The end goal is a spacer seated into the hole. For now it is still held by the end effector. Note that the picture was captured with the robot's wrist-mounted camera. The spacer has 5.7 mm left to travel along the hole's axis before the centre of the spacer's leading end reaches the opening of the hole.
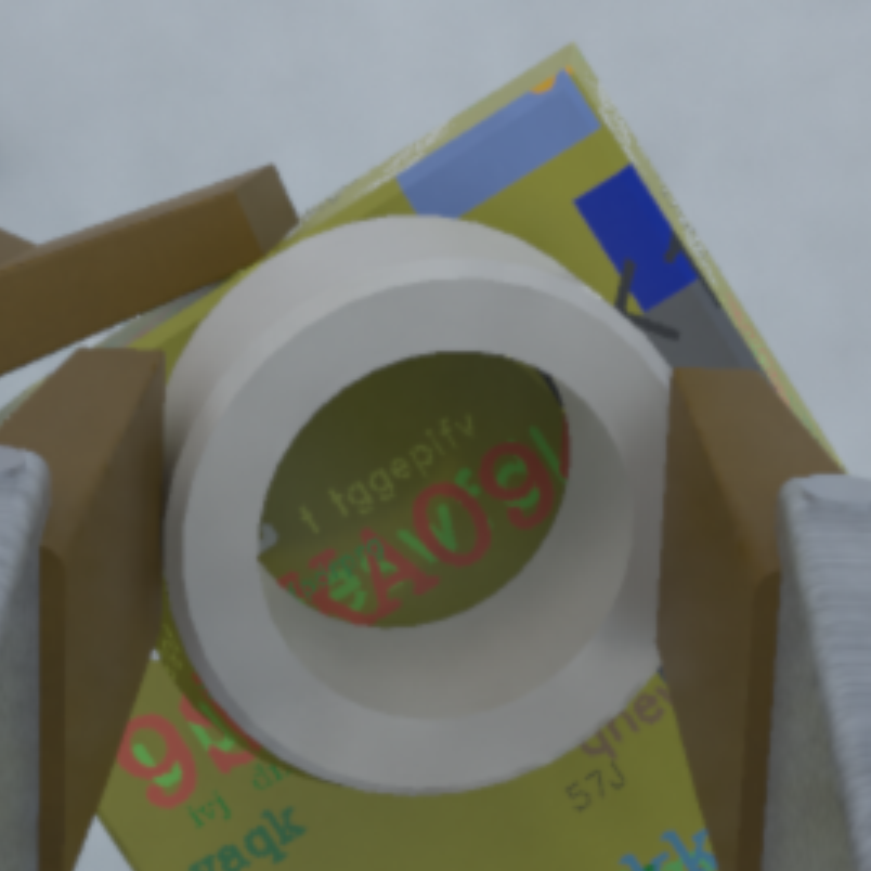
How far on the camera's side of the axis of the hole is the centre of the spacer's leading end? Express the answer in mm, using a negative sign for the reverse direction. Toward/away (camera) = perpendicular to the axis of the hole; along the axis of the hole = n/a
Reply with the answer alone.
10
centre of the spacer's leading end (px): x=404, y=463
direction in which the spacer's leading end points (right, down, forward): [-0.21, -0.14, 0.97]
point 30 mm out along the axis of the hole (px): x=320, y=692
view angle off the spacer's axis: 21°
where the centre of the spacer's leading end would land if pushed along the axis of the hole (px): x=411, y=445
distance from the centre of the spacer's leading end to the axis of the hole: 10 mm
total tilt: 17°
